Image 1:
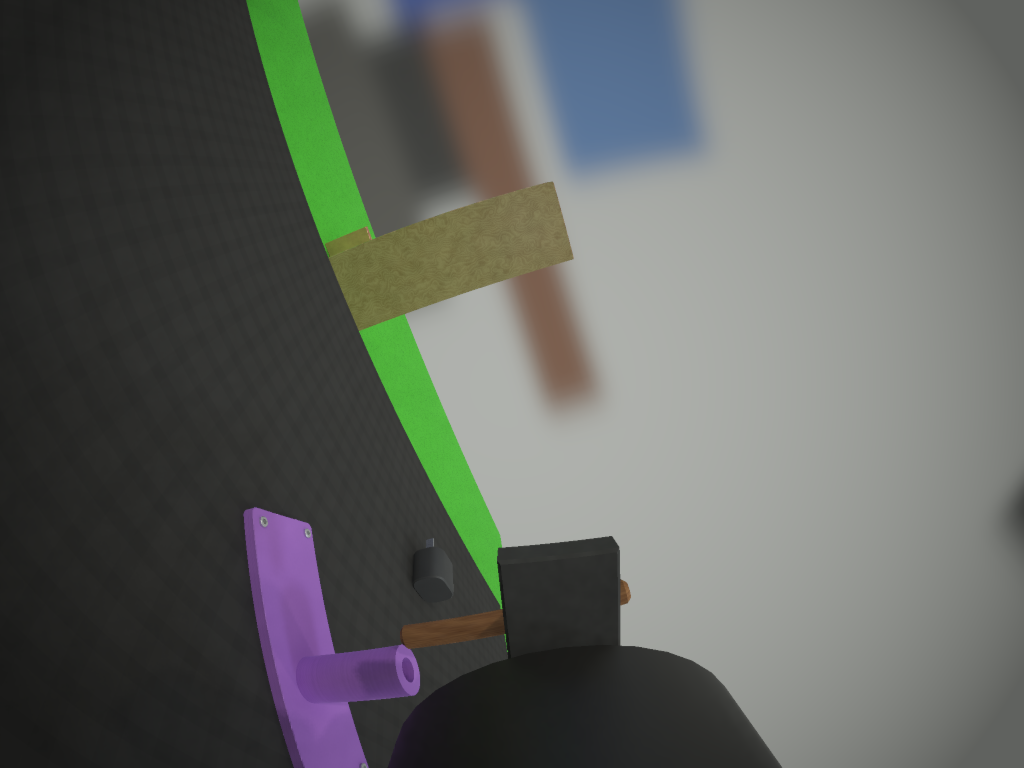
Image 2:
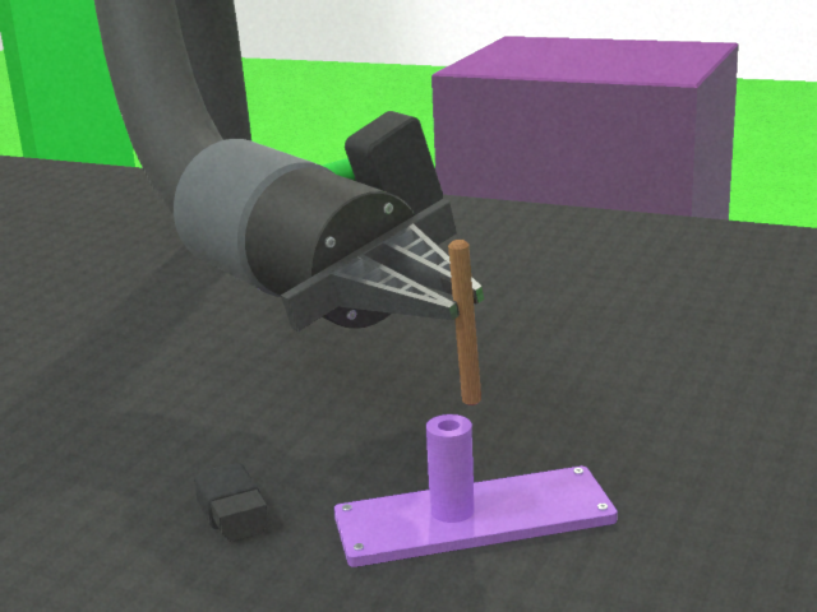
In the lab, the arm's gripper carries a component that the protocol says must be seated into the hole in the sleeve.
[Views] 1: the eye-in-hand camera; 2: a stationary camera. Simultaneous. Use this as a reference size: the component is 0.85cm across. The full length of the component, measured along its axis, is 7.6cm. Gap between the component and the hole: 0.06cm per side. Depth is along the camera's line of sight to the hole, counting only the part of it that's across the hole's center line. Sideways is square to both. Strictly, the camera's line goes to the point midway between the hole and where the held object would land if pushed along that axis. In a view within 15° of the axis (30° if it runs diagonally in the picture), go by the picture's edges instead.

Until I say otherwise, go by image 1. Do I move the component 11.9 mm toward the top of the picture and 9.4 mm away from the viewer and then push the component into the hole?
Not yet. That move goes the wrong way. Tilt the component's back end 3 degrees toward the top of the picture and 2 degrees toward the viewer, pivoting on its tip. Shift the component 11.9 mm toward the bottom of the picture and 9.4 mm away from the viewer. Then guide it straight in.
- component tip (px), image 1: x=403, y=637
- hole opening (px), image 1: x=408, y=669
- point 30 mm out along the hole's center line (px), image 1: x=488, y=655
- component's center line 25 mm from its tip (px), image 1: x=474, y=627
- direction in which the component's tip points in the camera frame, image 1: [-0.97, 0.25, 0.00]
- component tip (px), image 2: x=472, y=402
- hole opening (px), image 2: x=448, y=425
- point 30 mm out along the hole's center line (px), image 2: x=446, y=362
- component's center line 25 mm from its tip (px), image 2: x=467, y=351
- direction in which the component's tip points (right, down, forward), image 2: [0.10, 0.90, 0.43]
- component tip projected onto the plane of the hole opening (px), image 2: x=472, y=412
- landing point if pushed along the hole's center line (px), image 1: x=389, y=639
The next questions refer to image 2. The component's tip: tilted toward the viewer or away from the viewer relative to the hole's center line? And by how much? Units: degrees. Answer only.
away, 2 degrees
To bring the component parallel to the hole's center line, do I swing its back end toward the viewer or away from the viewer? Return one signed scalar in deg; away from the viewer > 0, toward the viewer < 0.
2
